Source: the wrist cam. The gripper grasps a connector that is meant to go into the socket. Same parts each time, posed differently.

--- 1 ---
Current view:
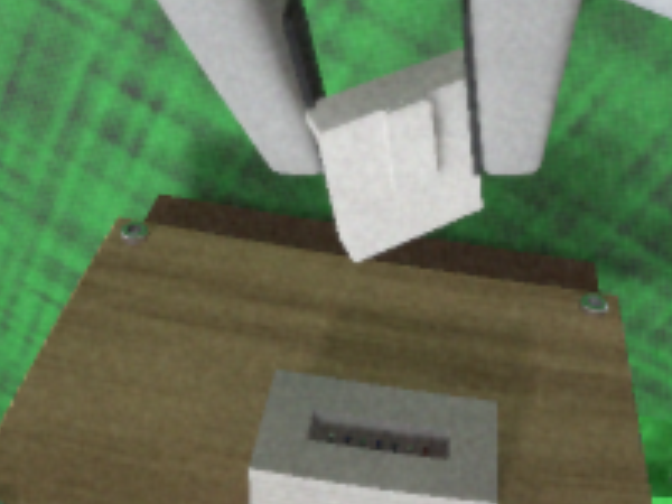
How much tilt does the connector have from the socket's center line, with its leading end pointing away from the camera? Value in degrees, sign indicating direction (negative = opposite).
14

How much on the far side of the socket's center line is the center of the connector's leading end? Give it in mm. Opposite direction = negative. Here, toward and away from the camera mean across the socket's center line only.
13.8

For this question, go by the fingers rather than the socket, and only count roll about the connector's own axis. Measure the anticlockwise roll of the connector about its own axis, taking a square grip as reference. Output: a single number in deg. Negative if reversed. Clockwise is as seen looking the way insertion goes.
31
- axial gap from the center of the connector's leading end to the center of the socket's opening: 22.9 mm

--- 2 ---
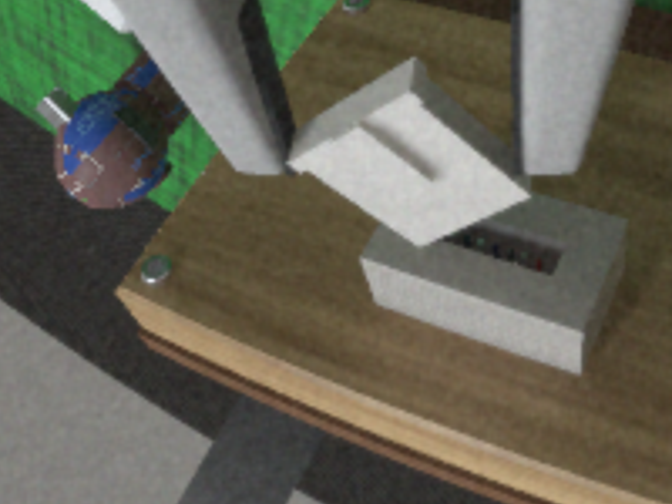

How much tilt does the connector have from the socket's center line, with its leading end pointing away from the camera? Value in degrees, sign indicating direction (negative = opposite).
-6

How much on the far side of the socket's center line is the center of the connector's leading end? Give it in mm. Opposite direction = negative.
-0.1

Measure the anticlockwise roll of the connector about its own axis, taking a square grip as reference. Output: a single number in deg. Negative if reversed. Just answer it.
0
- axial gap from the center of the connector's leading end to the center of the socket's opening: 6.8 mm
